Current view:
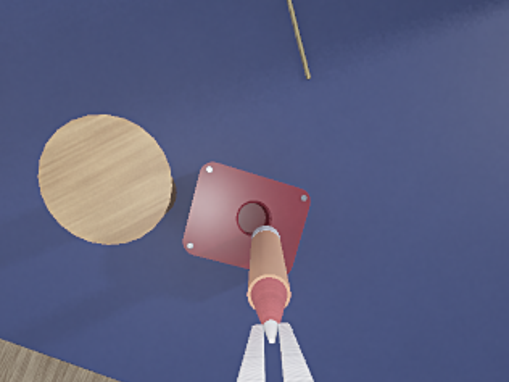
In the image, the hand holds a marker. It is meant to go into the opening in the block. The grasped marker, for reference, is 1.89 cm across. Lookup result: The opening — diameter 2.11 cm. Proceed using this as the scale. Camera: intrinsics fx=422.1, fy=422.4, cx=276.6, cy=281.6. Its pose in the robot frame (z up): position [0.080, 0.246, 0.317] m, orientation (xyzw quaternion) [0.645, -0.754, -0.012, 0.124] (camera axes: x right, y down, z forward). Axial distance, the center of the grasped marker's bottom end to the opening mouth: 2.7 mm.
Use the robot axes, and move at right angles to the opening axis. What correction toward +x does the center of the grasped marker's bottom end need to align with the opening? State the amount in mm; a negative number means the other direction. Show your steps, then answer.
Move to the right ≈ -7.3 mm, along [-0.14, -0.99, 0.00]
Move toward the bottom of the picture ≈ -13.6 mm, along [-0.99, 0.14, 0.00]
x: -7.3 × -0.14 + -13.6 × -0.99 = 14.5 mm
So: +14.5
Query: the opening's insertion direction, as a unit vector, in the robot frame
[0.00, 0.00, -1.00]
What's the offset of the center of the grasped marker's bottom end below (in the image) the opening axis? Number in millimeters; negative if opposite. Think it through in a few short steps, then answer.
Leading end at [265, 239], opening at [254, 218]
Gap along the axis ≈ 2.7 mm
Pushed straight in, it lands at [265, 239]
Its miss has a component of 20.4 px toward the bottom of the picture
Scale that way ≈ 1.5 px/mm
Offset = 20.4 / 1.5 = 13.6 mm
So: +13.6
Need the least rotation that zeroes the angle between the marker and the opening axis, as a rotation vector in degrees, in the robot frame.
[9, 8, 0]
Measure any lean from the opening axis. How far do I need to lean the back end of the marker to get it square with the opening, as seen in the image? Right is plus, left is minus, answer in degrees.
7°
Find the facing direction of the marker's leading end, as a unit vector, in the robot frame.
[0.14, -0.15, -0.98]
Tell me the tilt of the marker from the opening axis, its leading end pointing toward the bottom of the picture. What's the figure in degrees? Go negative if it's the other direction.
-9
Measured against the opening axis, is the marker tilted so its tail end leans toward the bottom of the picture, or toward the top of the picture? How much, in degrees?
9° down
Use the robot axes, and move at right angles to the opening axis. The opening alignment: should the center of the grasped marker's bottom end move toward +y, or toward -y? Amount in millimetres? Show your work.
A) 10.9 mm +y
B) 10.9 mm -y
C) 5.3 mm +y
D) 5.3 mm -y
Move to the right ≈ -7.3 mm, along [-0.14, -0.99, 0.00]
Move toward the bottom of the picture ≈ -13.6 mm, along [-0.99, 0.14, 0.00]
y: -7.3 × -0.99 + -13.6 × 0.14 = 5.3 mm
So: C
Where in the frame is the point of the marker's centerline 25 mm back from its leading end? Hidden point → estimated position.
[266, 248]
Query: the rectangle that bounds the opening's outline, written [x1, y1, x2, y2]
[238, 202, 269, 234]
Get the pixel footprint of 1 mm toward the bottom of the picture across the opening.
1.5
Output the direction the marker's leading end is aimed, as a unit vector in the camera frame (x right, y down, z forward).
[-0.04, -0.33, 0.94]
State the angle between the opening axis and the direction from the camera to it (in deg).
7
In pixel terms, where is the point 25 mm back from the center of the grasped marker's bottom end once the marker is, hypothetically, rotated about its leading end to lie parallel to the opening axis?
[271, 242]
